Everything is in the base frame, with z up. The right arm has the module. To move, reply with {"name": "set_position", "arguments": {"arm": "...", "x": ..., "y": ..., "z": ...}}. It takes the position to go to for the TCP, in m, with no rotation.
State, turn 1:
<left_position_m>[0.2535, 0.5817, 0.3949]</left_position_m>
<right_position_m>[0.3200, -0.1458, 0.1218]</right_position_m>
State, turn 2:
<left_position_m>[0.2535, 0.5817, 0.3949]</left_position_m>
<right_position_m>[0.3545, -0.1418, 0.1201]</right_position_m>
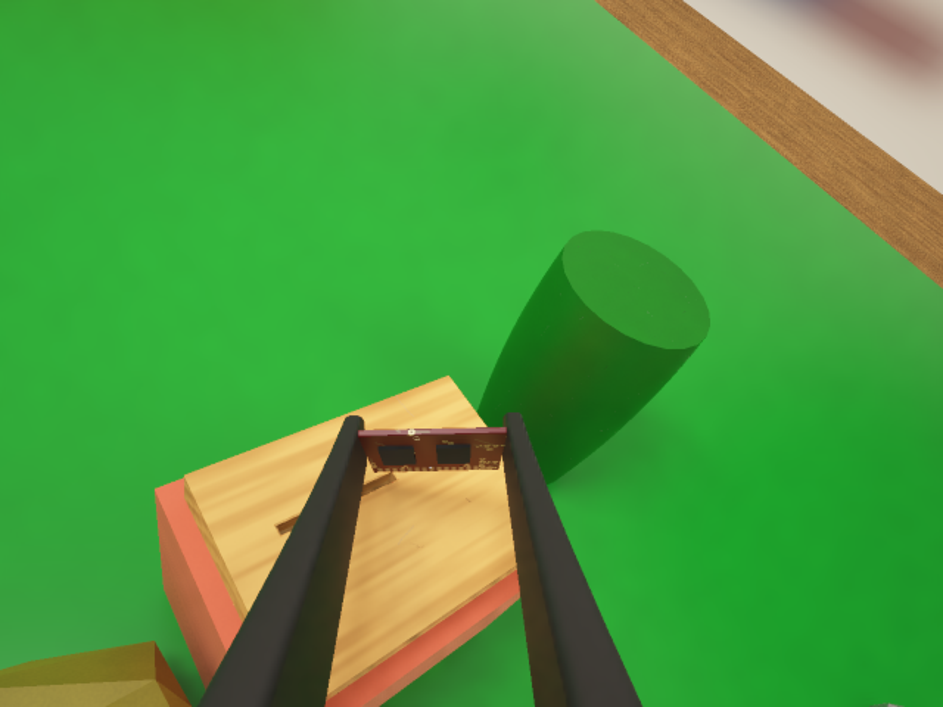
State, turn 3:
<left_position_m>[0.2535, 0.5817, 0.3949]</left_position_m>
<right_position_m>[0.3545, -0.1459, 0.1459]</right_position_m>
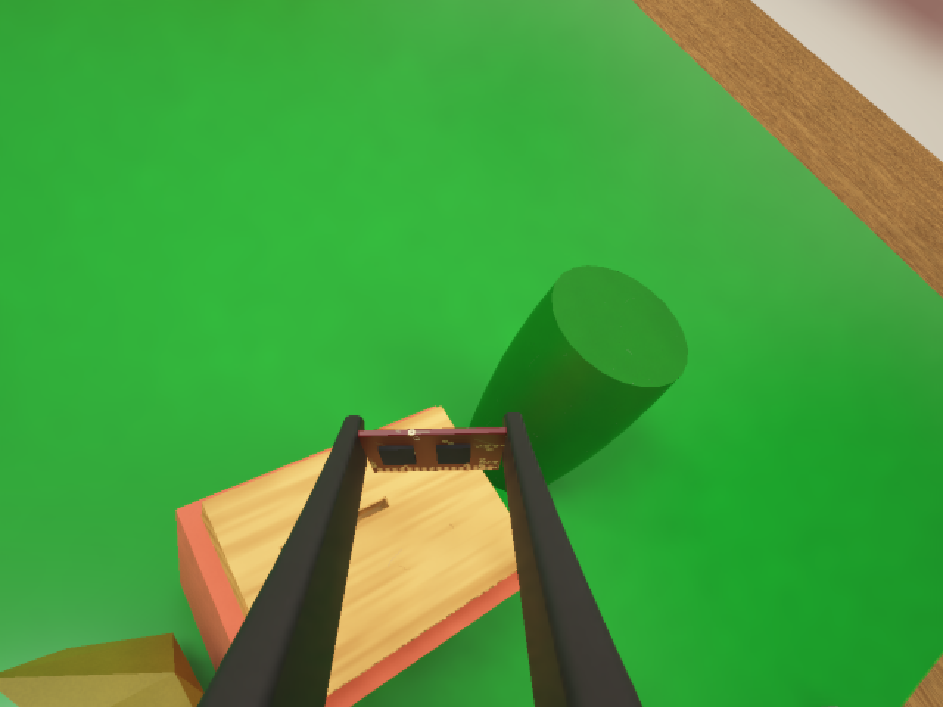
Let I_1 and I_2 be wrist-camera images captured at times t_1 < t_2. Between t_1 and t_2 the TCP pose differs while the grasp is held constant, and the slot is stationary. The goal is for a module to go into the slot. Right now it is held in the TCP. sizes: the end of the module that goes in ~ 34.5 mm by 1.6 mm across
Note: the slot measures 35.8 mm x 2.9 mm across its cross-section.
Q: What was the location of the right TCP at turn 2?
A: [0.3545, -0.1418, 0.1201]
